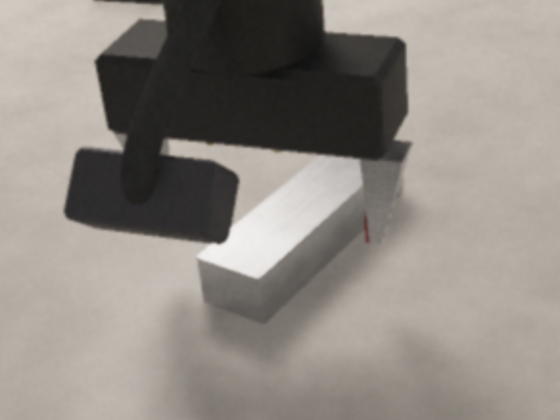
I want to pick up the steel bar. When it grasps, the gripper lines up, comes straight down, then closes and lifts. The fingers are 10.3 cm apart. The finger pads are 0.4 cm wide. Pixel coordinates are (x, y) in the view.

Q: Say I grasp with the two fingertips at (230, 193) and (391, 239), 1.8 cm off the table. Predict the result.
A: It's held firmly, and lifts cleanly.
